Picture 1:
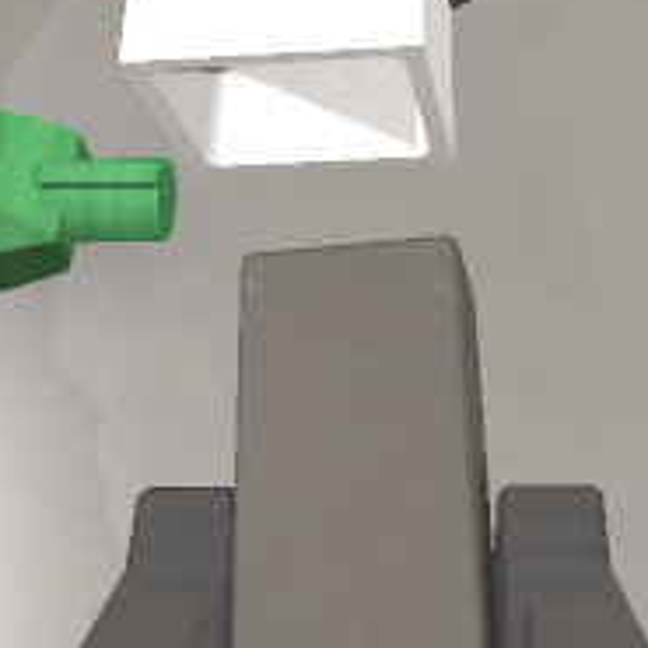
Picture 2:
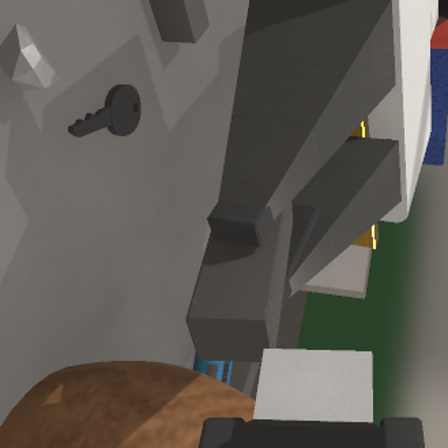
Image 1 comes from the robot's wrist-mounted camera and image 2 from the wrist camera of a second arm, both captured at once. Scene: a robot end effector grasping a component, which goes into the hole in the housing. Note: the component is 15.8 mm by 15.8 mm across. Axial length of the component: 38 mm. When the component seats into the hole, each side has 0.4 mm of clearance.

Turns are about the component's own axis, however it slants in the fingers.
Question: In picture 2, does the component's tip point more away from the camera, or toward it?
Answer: Toward
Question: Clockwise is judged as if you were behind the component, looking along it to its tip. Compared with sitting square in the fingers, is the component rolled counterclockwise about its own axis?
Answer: Yes
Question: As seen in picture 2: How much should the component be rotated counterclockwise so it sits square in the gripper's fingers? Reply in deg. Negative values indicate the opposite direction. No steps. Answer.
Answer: 6
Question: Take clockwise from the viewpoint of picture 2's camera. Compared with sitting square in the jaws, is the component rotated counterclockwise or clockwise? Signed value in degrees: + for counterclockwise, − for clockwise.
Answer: -6
